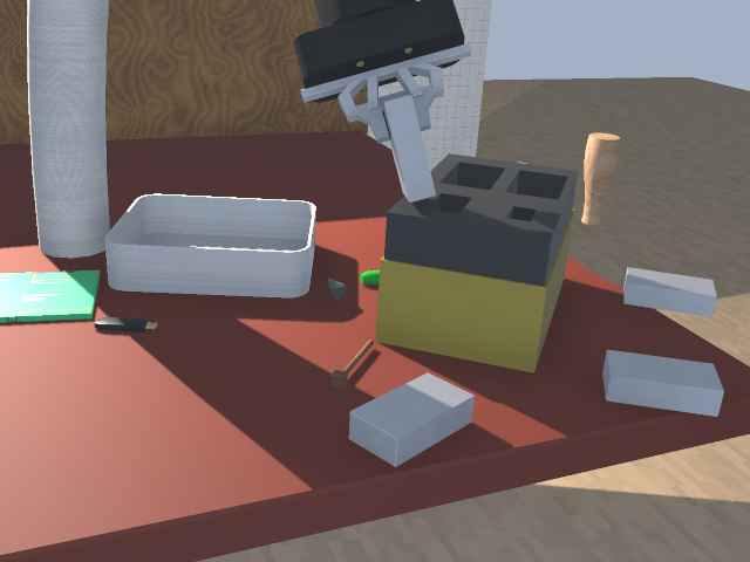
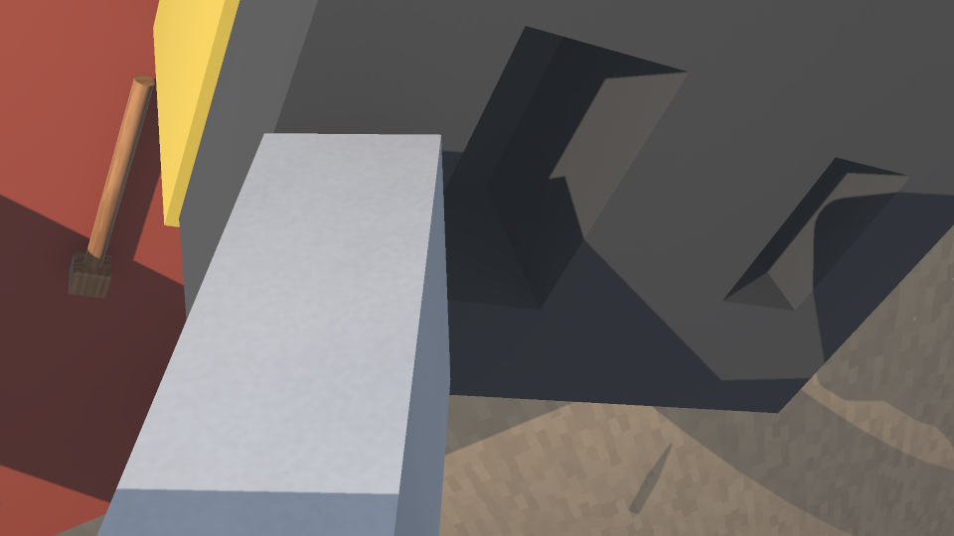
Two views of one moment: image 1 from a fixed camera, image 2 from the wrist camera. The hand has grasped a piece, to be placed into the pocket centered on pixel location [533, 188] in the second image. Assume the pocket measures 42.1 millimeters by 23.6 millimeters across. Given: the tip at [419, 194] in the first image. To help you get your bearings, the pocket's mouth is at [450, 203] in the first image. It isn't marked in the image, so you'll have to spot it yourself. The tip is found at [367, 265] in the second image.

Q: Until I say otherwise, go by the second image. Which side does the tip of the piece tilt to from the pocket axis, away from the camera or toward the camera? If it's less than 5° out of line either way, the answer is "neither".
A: Away

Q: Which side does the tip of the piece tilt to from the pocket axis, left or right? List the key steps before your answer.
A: Tip at [367, 265]
30 mm back along its center line: [329, 461]
If it were straight, that would be at [425, 472]
The difference has a component of 80.6 px left
At about 10.3 px/mm, that's 80.6 / 10.3 = 7.8 mm
Its back end leans asin(7.8 / 30) = 15° that way, so its tip points right
Final answer: Right

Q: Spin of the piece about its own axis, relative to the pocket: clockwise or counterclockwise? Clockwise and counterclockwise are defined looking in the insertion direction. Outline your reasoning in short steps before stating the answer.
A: Across its tip, its midline runs from [295, 264] to [440, 266]
Matched to the pocket, that would run from [297, 241] to [435, 289]
So it's rolled about 24° counterclockwise
Final answer: Counterclockwise
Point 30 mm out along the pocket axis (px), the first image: [453, 162]
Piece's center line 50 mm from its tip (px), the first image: [401, 125]
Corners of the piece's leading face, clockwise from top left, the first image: [404, 193], [427, 186], [435, 195], [410, 202]
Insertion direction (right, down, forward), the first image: [-0.06, 0.92, 0.39]
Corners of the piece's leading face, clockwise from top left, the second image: [273, 135], [435, 137], [445, 372], [313, 370]
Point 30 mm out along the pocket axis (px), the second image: [621, 362]
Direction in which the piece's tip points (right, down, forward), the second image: [0.03, -0.63, 0.78]
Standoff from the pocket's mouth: 6.5 mm
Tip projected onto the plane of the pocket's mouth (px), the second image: [358, 230]
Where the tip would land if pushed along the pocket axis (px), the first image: [418, 203]

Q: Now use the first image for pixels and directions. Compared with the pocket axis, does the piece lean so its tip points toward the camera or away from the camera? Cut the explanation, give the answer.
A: Toward
